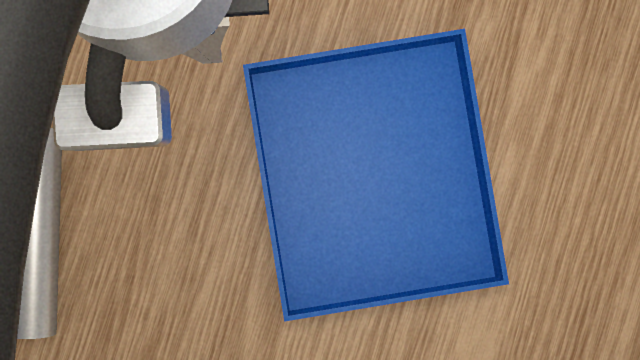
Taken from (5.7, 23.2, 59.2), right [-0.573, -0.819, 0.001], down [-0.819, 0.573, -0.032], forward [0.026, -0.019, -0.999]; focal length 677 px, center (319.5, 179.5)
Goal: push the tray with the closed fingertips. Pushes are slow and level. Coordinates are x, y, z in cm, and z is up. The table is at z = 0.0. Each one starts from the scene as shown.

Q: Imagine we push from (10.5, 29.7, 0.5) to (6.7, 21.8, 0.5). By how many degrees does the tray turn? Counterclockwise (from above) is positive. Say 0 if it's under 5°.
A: 0

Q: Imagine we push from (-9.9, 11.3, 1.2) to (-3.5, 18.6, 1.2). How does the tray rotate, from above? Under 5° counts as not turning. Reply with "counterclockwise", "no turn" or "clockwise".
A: clockwise

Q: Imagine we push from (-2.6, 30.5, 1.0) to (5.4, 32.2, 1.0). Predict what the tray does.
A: It slides, and turns clockwise by about 20° (seen from above).

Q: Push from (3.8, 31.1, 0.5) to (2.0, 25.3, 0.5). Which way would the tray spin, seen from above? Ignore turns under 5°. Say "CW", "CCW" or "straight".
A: CCW

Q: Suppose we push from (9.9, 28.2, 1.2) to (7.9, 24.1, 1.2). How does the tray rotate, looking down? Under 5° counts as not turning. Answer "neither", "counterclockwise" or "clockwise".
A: neither

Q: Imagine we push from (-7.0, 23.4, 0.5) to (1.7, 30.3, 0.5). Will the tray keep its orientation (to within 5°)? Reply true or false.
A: false

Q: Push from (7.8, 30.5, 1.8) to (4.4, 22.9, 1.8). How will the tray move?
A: It slides, and turns counterclockwise by about 5° (seen from above).

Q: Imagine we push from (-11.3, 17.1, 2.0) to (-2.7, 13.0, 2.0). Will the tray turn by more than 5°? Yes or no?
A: Yes

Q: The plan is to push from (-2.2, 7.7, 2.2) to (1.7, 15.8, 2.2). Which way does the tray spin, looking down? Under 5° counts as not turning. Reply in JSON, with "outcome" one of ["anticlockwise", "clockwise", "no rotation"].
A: {"outcome": "clockwise"}

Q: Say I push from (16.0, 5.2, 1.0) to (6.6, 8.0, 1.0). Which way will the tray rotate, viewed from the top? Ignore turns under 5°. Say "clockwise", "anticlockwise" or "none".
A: clockwise

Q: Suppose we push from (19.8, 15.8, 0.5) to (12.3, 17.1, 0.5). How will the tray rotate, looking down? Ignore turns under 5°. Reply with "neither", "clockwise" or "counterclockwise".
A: neither

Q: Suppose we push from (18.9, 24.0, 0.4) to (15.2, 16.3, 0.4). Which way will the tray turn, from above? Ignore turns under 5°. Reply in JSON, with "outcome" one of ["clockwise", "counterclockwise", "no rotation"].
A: {"outcome": "clockwise"}
